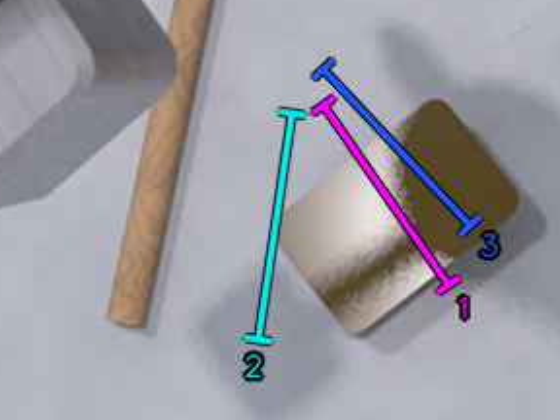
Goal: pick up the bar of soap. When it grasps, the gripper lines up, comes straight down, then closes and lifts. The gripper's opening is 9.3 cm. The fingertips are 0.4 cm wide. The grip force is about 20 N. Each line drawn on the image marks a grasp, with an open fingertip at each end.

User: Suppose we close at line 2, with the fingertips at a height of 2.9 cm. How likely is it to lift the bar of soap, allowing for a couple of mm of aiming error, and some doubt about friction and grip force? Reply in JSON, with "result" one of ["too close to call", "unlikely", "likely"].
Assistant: {"result": "unlikely"}
